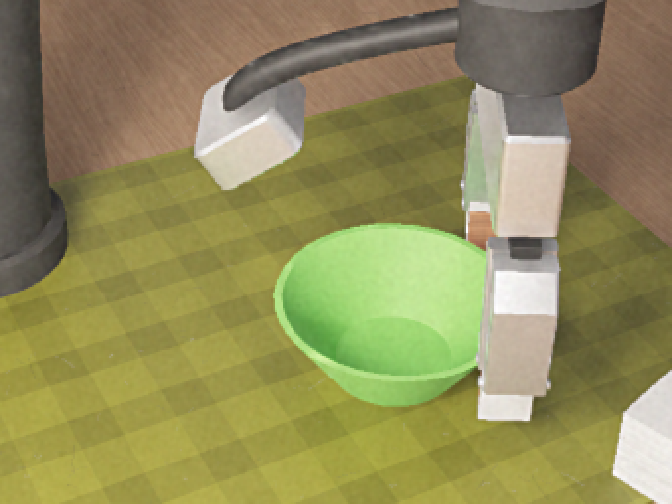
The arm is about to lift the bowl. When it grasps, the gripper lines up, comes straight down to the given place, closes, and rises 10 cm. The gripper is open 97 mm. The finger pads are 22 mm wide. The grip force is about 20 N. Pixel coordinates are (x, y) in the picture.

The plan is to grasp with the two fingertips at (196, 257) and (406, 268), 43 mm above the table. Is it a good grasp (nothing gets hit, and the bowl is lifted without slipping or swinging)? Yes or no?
No
